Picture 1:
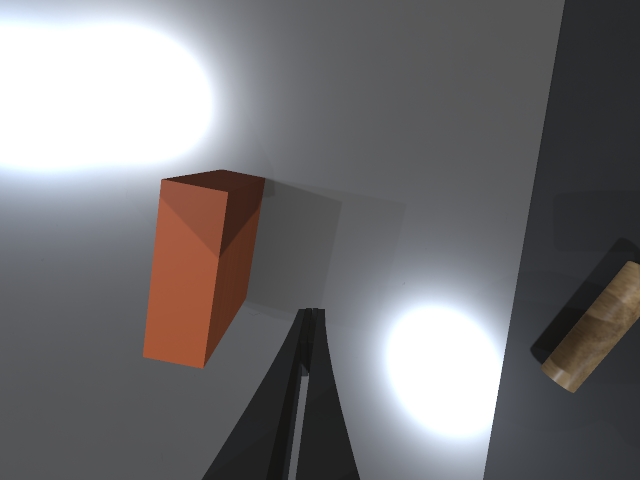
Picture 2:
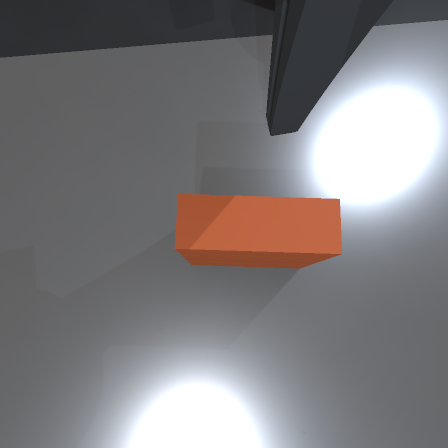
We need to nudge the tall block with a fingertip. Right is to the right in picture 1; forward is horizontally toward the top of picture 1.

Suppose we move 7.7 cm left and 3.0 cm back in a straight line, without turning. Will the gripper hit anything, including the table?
Yes
